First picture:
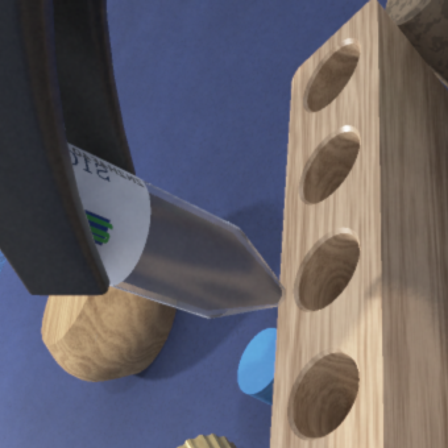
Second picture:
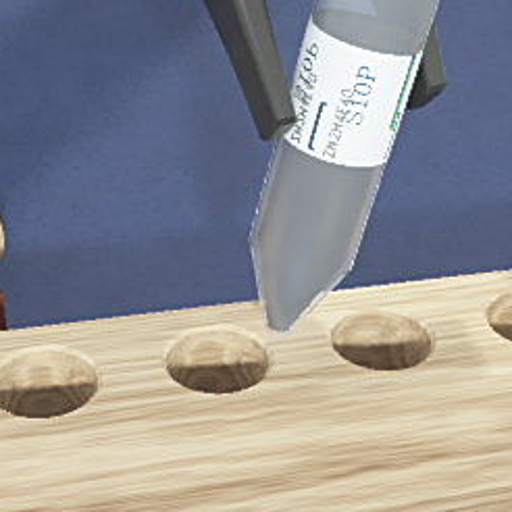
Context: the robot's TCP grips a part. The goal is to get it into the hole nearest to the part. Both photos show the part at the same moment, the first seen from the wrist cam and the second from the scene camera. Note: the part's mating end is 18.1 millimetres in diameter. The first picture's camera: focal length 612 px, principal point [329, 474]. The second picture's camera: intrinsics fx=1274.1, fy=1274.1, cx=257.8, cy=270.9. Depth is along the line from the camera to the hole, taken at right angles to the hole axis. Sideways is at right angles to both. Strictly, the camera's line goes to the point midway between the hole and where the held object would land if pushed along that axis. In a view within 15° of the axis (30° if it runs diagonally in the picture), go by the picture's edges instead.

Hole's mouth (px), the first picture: [325, 269]
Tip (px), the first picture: [278, 295]
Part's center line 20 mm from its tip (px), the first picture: [202, 265]
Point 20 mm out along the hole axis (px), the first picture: [256, 219]
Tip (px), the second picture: [277, 329]
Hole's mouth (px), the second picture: [217, 357]
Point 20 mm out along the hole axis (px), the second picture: [219, 265]
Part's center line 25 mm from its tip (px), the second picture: [314, 205]
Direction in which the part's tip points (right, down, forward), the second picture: [-0.24, 0.84, 0.48]
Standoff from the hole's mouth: 9 mm
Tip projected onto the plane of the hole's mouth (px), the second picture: [275, 368]
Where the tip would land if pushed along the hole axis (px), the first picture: [307, 314]
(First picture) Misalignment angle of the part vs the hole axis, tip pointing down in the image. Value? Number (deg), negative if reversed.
-8
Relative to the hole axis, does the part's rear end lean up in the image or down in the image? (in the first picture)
Down
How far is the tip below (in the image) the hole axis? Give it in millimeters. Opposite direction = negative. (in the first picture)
+10
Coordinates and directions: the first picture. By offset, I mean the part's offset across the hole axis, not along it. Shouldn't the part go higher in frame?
Yes
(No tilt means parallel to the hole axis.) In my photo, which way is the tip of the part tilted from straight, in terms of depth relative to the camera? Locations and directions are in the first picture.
Away from the camera
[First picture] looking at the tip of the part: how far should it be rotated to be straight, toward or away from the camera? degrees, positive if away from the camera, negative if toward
-11°
